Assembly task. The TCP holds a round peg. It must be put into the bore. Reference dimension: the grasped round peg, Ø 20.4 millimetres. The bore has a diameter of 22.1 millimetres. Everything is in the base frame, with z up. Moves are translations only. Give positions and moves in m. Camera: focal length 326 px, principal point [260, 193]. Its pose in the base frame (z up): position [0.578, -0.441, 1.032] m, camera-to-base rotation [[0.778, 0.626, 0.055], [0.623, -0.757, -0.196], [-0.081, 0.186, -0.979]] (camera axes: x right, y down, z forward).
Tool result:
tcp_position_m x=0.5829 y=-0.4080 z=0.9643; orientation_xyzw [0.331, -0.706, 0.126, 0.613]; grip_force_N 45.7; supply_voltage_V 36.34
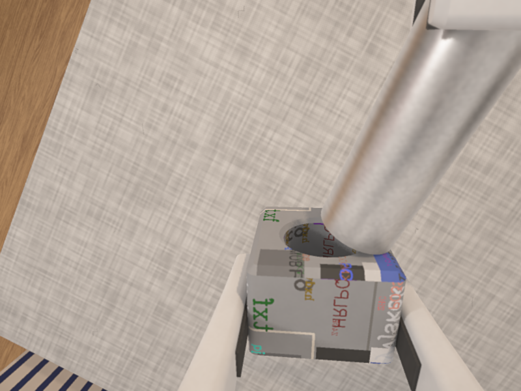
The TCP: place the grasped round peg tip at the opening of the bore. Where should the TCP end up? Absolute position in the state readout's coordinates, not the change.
x=0.5787 y=-0.4164 z=0.9609
